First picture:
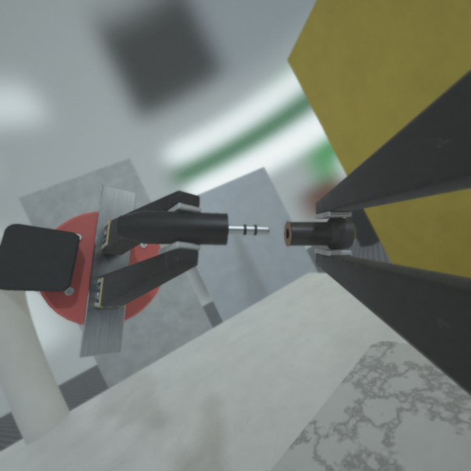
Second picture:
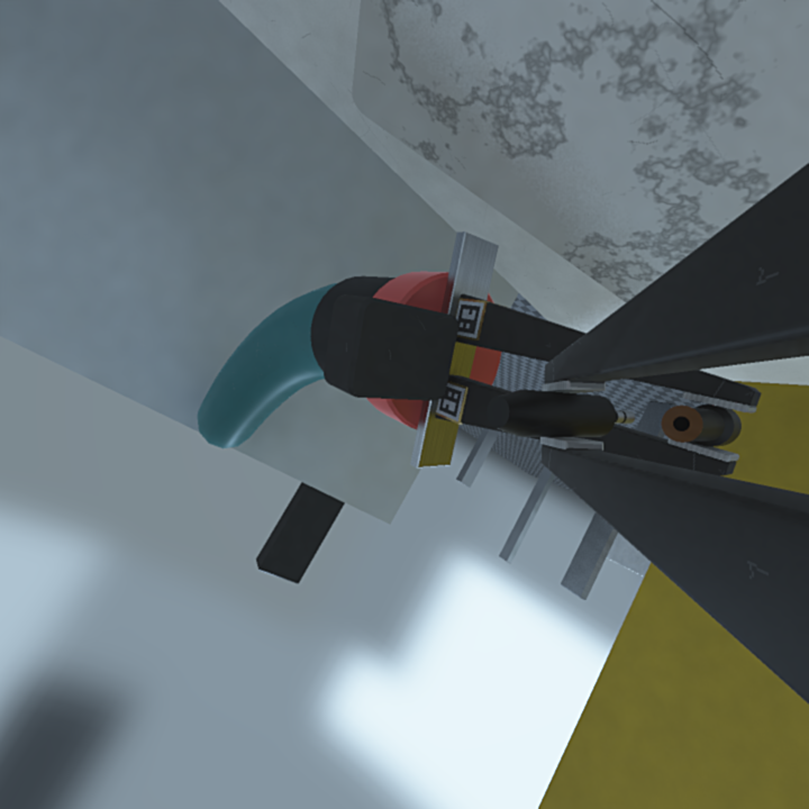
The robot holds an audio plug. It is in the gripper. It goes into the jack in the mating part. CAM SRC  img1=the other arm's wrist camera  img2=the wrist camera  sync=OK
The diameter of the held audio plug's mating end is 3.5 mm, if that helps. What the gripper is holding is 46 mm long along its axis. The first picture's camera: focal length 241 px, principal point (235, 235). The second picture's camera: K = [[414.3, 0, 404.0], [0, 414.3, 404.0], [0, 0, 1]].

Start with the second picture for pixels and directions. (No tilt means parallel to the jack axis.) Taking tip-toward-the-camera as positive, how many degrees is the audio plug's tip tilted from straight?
4 degrees
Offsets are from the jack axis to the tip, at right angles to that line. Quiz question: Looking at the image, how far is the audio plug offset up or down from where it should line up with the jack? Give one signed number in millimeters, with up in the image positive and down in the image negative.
+0.9 mm
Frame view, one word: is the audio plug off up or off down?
up
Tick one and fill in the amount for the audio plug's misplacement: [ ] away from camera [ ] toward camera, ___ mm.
Away from camera, 8.7 mm
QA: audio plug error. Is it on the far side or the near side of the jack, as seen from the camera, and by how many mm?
Far side, 8.7 mm
